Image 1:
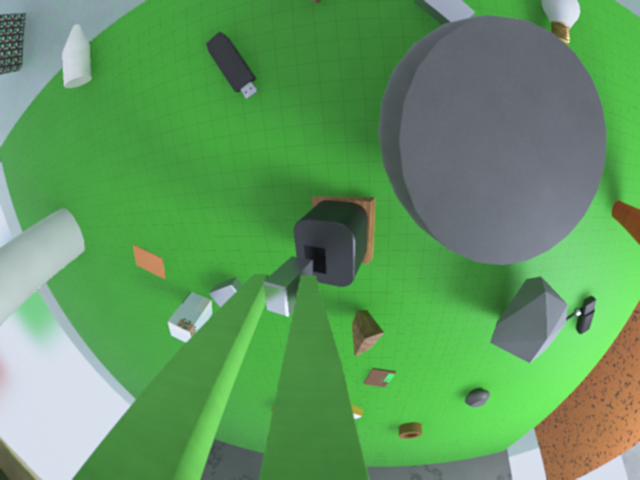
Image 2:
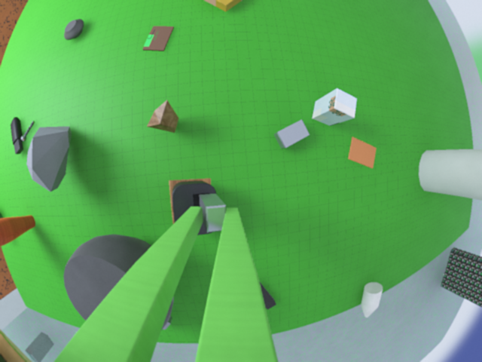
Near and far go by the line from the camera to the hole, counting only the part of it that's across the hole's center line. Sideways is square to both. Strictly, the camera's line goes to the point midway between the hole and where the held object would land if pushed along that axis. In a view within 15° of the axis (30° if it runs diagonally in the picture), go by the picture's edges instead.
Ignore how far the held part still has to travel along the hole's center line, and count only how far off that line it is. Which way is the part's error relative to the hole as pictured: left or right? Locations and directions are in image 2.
Right
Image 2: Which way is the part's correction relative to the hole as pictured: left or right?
Left
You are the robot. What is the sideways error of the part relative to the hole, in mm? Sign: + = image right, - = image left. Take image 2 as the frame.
+3 mm
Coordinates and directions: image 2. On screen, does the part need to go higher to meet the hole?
No
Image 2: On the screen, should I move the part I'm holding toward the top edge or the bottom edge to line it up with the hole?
bottom
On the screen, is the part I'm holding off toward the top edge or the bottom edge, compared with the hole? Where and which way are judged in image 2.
top
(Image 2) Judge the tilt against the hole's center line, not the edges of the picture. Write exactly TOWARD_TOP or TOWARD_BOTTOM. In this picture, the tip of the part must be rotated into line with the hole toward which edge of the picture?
TOWARD_BOTTOM
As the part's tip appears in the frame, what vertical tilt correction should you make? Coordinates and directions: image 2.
Tip tilted down
